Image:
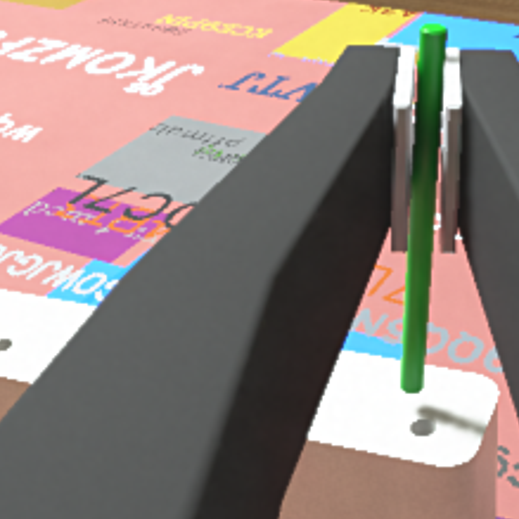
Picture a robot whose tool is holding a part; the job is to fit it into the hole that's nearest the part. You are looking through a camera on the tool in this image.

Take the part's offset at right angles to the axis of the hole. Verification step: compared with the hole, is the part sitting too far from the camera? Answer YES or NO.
YES
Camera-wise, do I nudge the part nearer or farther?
nearer
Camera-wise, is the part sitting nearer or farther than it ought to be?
farther
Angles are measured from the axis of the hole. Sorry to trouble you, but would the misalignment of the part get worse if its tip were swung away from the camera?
Yes
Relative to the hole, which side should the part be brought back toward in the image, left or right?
Right
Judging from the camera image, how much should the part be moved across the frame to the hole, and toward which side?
2 mm toward the right
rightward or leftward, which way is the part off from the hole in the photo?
leftward
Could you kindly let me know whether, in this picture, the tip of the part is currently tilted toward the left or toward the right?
The tip is tilted toward the left.
